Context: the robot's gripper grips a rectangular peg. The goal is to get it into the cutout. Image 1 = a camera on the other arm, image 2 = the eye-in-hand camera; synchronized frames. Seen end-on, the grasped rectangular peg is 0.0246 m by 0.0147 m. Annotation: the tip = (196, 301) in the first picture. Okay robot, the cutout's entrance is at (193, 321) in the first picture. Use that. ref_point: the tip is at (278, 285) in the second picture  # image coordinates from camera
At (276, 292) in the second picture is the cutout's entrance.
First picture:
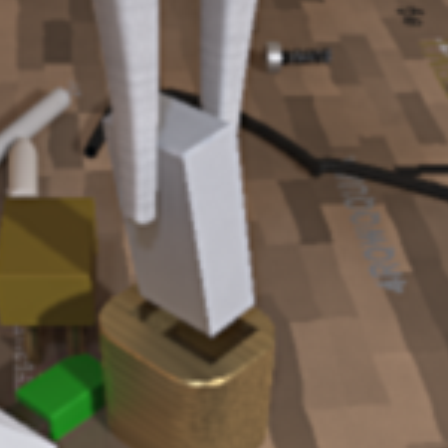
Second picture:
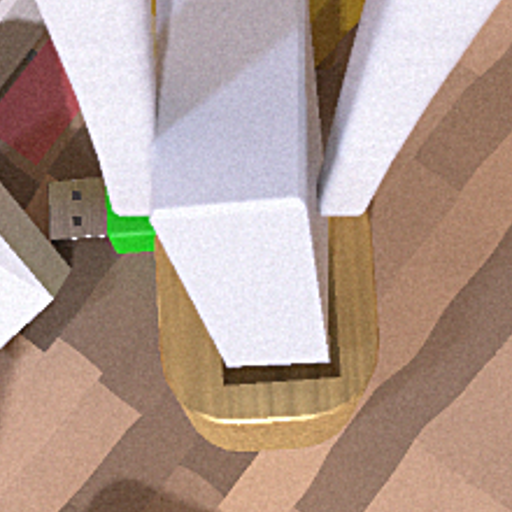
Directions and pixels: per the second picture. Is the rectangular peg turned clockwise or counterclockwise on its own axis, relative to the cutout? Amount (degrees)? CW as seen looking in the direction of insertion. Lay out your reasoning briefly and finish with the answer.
Across its tip, its midline runs from (233, 288) to (323, 282)
Matched to the cutout, that would run from (233, 290) to (323, 280)
So it's rolled about 3° clockwise
Answer: 3° clockwise
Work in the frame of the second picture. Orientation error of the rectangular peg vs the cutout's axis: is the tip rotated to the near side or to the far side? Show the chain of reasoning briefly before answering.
Tip at (278, 285)
30 mm back along its center line: (251, 182)
If it were straight, that would be at (278, 201)
The difference has a component of 21.8 px to the far side
At about 8.55 px/mm, that's 21.8 / 8.55 = 2.5 mm
Its upper end leans asin(2.5 / 30) = 5° that way, so its tip points to the near side
Answer: Near side
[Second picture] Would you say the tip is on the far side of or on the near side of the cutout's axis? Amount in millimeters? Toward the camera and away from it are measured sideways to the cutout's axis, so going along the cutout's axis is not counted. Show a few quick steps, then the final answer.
The second picture: tip at (278, 285), cutout at (276, 292)
The first picture: tip at (196, 301), cutout at (193, 321)
Let g be the gap along the axis, d the offset away from the second picture's camera, and s the offset to the right in the second picture
s ≈ 0.3 mm
In the second picture it looks 1.0 mm out along the axis: 0.3 g + 0.95 d = 1.0
In the first picture it looks 4.7 mm out along the axis: 0.77 g + 0.46 d + 0.45 s = 4.7
Solving: g = 6.5 mm, d = -1.0 mm
Answer: 1.0 mm to the near side
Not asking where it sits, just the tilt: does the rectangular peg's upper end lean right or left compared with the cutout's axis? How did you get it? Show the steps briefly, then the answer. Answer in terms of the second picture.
Tip at (278, 285)
30 mm back along its center line: (251, 182)
If it were straight, that would be at (278, 201)
The difference has a component of 28.1 px left
At about 8.85 px/mm, that's 28.1 / 8.85 = 3.2 mm
Its upper end leans asin(3.2 / 30) = 6° that way, so its tip points right
Answer: Left
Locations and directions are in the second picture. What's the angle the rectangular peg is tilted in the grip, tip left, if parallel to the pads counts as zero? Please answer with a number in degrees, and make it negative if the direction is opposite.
-12
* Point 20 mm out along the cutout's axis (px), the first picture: (193, 253)
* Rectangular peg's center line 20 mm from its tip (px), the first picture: (185, 232)
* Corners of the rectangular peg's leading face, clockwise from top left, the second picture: (234, 215), (323, 208), (324, 359), (232, 363)
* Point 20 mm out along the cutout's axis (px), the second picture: (276, 246)
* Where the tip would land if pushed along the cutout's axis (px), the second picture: (278, 298)
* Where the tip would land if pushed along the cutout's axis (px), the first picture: (196, 322)
